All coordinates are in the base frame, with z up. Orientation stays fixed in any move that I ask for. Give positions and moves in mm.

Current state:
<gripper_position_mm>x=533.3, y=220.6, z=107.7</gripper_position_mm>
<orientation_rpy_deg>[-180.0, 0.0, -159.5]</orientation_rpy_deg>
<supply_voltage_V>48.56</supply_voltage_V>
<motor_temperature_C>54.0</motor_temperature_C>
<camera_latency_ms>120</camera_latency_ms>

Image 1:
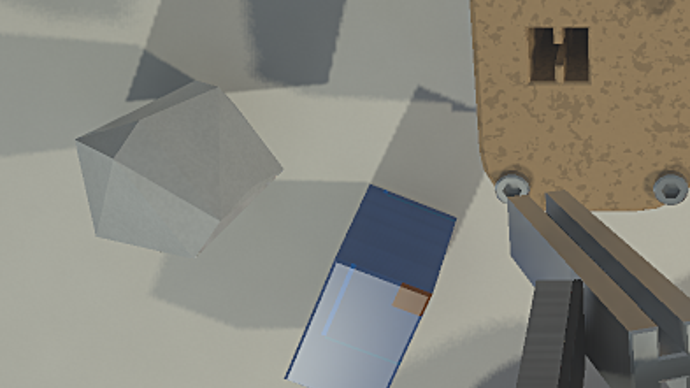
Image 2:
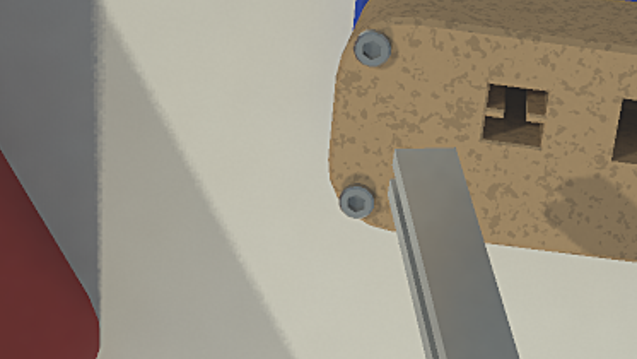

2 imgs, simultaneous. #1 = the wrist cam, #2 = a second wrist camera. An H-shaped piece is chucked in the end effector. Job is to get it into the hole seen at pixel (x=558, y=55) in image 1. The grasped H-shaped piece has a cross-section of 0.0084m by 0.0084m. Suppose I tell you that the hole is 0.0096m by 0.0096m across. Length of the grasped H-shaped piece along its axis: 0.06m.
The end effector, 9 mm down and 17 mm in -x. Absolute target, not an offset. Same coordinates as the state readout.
x=516.3, y=220.6, z=98.7
